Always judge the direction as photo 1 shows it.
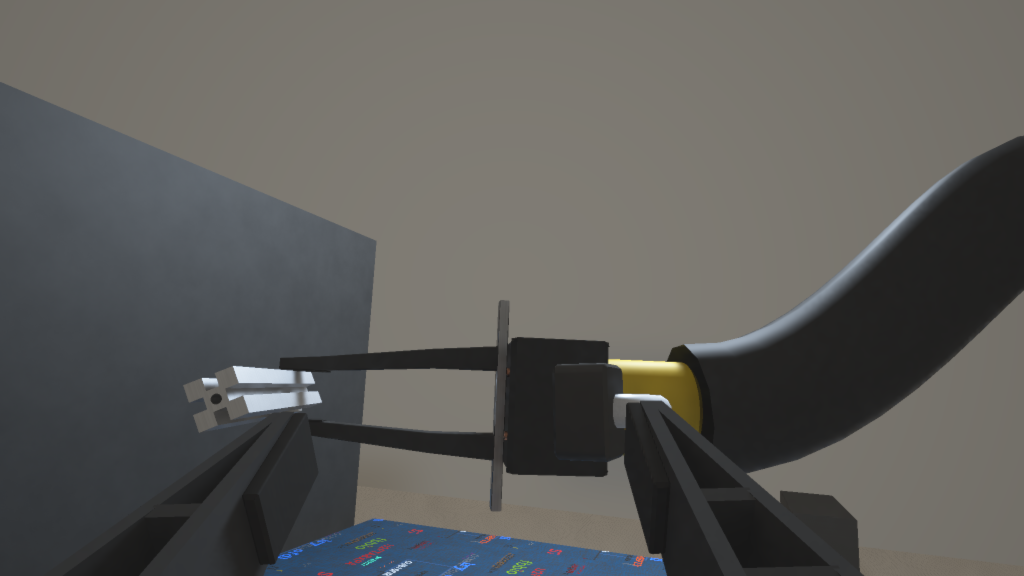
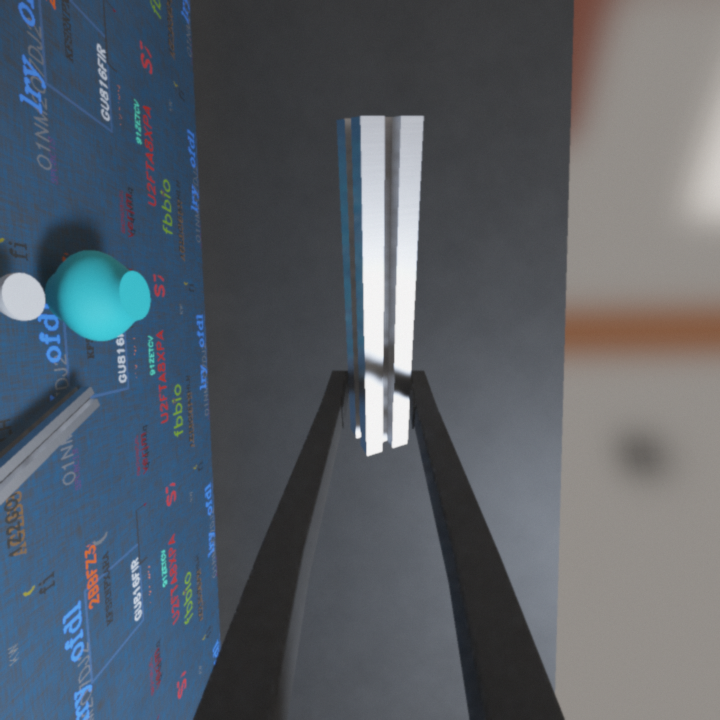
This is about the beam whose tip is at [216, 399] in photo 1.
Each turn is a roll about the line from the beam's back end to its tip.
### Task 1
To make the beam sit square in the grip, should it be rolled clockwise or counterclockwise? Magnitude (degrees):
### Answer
Clockwise, 25 deg
